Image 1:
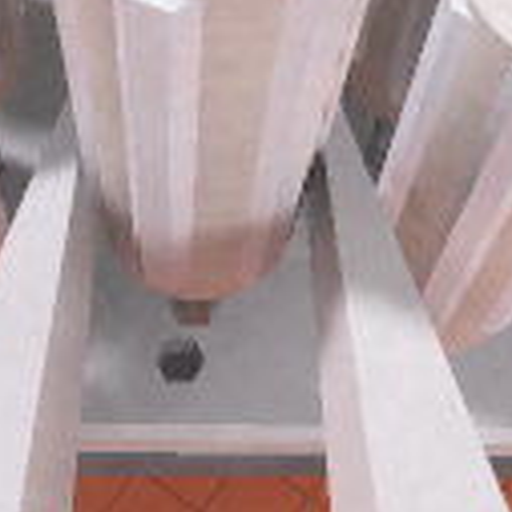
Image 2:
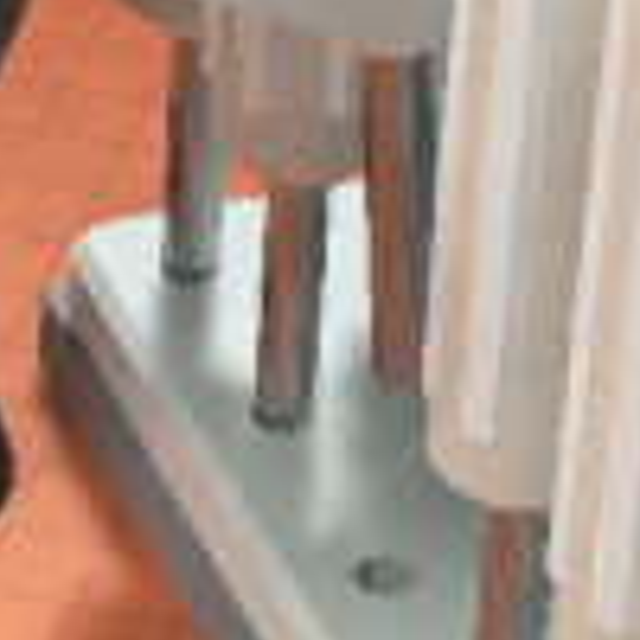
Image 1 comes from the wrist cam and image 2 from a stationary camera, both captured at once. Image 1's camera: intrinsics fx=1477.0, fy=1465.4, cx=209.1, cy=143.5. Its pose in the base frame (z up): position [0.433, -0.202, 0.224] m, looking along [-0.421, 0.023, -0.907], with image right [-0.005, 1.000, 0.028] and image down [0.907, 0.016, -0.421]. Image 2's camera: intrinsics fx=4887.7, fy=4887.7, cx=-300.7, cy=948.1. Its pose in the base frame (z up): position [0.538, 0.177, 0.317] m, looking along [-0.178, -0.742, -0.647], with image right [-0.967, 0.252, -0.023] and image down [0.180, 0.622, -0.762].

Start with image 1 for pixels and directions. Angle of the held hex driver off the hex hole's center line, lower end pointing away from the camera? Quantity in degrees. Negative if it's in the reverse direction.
6

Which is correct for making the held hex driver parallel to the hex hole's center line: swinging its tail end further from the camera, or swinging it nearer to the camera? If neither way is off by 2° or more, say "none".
further

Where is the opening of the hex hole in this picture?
(179, 359)

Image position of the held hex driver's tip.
(193, 305)

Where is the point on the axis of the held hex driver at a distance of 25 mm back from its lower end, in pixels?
(196, 255)

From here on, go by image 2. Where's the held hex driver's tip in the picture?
(405, 376)

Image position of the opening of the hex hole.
(385, 575)

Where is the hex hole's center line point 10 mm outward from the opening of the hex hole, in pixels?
(392, 495)

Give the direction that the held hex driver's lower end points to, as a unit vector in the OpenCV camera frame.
[0.12, 0.74, 0.66]

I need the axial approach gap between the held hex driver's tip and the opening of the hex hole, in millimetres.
25.5

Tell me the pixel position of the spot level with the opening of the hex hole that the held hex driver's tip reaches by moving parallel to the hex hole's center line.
(388, 584)

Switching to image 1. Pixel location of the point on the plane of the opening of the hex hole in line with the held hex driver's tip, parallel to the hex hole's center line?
(190, 362)
